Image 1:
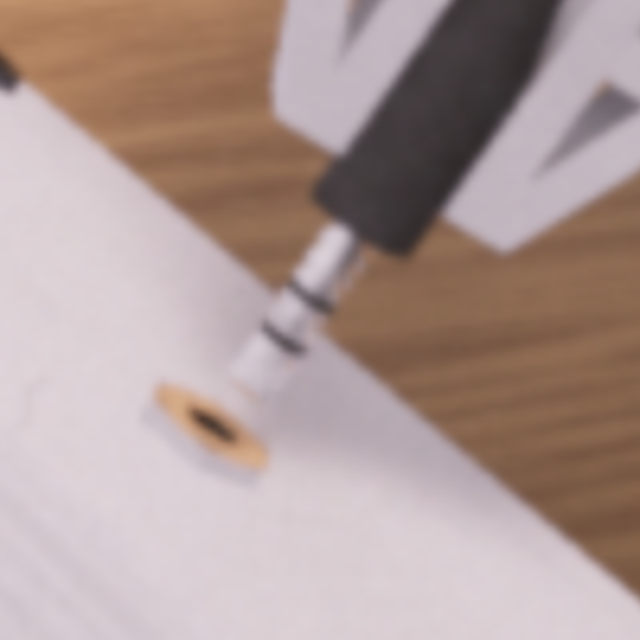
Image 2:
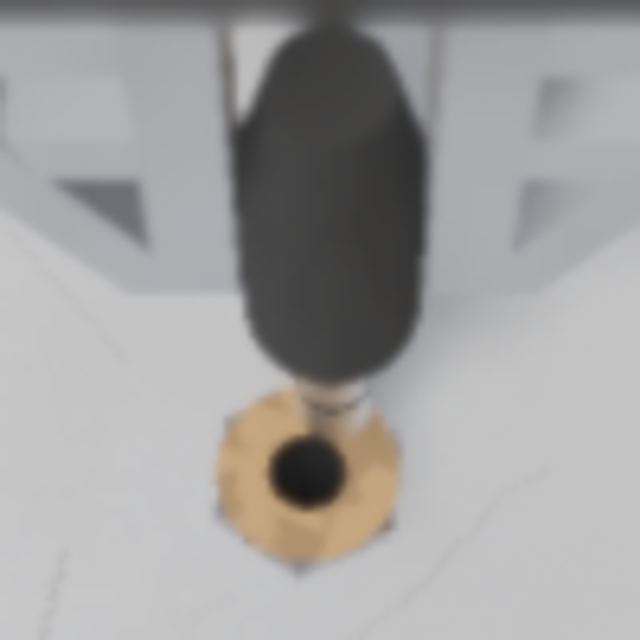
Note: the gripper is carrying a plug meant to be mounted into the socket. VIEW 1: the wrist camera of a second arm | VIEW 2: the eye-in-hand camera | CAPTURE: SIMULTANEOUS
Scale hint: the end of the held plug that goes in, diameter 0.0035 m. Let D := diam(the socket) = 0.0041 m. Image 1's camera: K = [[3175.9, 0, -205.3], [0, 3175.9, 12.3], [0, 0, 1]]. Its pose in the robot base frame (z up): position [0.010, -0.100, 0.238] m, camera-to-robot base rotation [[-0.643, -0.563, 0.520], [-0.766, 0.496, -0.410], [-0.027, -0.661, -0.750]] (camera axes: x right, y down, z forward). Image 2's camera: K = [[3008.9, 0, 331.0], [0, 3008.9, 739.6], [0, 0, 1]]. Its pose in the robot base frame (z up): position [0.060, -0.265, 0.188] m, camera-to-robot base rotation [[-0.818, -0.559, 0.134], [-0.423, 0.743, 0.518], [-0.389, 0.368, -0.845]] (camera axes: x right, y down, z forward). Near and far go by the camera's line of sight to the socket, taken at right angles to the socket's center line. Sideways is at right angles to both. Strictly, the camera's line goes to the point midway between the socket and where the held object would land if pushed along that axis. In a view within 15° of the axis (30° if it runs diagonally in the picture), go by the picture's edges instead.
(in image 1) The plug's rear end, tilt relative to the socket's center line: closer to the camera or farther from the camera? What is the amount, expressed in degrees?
0°

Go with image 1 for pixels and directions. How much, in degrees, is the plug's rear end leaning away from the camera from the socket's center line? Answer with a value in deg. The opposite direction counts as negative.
0

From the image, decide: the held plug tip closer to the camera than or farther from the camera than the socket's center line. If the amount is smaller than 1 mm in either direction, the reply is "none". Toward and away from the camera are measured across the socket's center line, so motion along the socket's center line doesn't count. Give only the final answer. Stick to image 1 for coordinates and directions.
farther

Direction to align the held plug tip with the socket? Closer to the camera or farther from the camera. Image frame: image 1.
closer

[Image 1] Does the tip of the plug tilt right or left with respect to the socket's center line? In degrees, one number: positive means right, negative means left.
0

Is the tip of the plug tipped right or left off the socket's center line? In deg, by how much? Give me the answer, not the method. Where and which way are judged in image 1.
0°

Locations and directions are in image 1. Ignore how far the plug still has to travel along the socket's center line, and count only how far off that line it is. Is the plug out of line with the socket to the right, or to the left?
right

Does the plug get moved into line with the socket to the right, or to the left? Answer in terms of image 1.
left
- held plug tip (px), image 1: [248, 390]
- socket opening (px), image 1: [211, 425]
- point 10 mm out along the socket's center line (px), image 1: [291, 308]
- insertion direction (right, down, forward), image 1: [-0.50, 0.82, 0.27]
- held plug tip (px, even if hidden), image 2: [333, 410]
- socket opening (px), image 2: [307, 472]
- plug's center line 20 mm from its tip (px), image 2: [331, 247]
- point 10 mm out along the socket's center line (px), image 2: [305, 403]
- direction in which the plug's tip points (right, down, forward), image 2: [0.00, 0.24, 0.97]
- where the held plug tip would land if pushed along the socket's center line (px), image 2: [333, 429]
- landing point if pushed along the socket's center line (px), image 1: [227, 422]
